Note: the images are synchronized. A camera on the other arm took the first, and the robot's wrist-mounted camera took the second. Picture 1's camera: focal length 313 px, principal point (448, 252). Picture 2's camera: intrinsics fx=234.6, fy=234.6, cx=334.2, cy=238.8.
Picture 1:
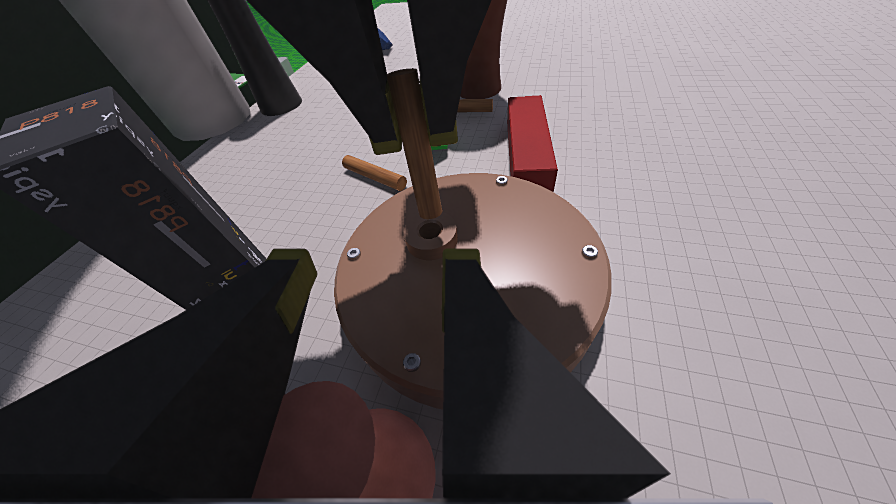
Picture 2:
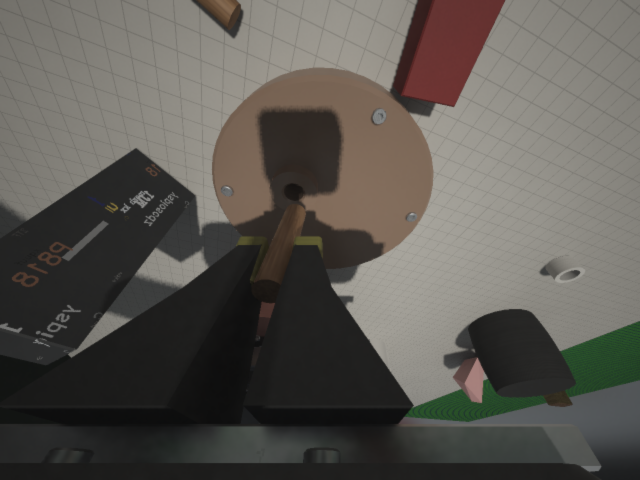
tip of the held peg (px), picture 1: (430, 212)
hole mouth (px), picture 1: (429, 229)
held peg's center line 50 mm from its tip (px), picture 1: (401, 72)
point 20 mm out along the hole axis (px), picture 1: (421, 193)
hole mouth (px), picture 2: (293, 193)
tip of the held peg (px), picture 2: (295, 213)
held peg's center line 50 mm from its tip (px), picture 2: (268, 291)
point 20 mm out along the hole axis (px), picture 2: (287, 219)
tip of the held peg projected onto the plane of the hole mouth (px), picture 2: (298, 198)
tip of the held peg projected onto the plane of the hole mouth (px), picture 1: (434, 233)
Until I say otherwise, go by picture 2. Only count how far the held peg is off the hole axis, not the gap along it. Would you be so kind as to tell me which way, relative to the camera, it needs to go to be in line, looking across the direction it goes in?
Toward the camera
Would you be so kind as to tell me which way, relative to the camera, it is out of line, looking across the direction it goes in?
Away from the camera
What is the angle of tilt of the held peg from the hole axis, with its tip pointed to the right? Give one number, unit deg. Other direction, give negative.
+4.0
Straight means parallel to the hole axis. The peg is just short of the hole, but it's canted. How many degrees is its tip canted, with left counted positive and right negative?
-4.0°
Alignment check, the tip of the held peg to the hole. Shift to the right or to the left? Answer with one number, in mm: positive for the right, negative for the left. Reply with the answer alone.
-2.9
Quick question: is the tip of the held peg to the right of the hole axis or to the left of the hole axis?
right
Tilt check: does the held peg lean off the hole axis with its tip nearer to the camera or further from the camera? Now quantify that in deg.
further, 10.5 degrees
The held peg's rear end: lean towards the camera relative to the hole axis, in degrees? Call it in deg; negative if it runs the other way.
+10.5
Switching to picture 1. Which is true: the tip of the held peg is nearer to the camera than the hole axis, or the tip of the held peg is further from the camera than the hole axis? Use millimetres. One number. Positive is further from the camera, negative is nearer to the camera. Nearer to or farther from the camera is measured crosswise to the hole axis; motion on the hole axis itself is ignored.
-3.0
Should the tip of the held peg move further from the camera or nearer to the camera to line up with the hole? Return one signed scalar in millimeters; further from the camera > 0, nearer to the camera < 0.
+3.0
